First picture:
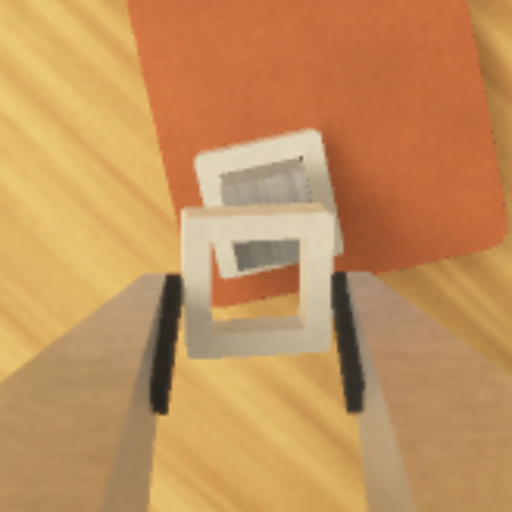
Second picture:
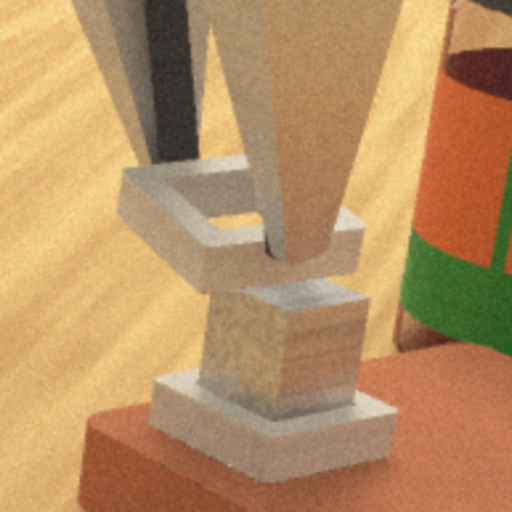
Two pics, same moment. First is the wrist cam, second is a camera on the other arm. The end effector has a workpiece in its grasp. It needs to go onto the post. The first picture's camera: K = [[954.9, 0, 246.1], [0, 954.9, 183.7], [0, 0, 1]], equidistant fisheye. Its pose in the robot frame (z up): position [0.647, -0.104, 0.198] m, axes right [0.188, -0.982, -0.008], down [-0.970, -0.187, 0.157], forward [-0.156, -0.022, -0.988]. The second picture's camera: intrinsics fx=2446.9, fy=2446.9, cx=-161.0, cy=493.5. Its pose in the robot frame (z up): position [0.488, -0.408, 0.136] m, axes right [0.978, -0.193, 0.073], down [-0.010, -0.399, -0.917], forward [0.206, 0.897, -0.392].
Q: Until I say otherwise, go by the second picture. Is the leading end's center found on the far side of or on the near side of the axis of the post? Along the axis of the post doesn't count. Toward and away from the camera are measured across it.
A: Near side
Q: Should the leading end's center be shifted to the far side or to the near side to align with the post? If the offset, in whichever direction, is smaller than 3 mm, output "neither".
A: neither
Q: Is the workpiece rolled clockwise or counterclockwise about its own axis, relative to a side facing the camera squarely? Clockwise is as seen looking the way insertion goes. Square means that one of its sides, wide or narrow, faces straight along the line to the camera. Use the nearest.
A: Counterclockwise
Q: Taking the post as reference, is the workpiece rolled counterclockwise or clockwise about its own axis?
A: Clockwise
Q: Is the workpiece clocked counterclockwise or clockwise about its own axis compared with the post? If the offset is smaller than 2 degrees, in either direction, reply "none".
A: Clockwise
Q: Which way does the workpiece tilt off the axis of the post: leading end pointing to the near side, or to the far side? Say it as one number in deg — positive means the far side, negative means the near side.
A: 9.1
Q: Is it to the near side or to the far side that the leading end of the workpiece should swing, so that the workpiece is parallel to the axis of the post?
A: Near side
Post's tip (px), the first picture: [271, 221]
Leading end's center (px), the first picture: [253, 274]
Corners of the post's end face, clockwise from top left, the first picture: [219, 189], [304, 170], [322, 253], [238, 271]
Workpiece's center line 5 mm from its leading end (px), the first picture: [257, 283]
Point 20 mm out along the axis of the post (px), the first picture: [273, 247]
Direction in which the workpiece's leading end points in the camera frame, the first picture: [-0.14, -0.22, 0.97]
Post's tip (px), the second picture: [291, 288]
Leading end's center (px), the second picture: [234, 244]
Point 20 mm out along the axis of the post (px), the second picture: [313, 143]
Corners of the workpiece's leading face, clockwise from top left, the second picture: [112, 214], [267, 196], [360, 274], [199, 296]
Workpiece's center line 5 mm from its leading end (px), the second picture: [240, 210]
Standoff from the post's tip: 5.6 mm
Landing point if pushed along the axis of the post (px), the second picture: [228, 284]
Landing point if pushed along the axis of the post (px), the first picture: [253, 266]
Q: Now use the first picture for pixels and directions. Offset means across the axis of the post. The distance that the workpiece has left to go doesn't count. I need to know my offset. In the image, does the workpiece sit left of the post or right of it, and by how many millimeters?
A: Left of it, 3.1 mm
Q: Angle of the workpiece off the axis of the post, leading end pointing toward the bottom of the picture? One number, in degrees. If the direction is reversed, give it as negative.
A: -3.7
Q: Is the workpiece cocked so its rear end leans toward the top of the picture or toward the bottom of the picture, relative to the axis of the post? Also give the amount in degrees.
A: 3.7 degrees down
